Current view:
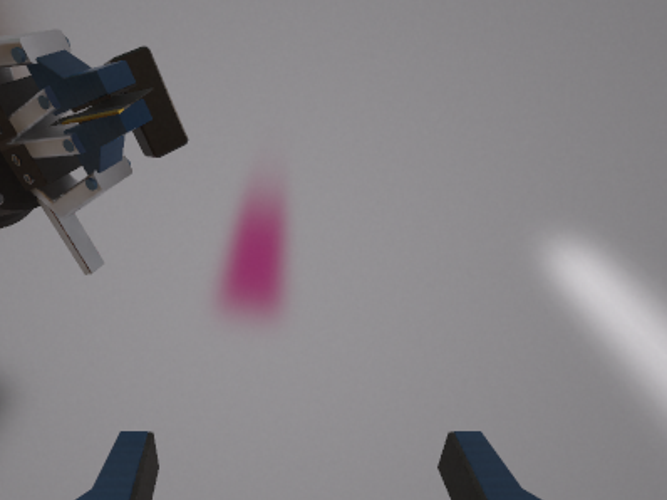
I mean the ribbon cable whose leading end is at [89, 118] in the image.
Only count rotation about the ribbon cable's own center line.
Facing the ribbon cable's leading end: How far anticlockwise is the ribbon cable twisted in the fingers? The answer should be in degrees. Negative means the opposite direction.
-9
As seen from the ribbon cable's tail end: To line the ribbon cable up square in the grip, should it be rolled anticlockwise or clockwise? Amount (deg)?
Clockwise, 9°
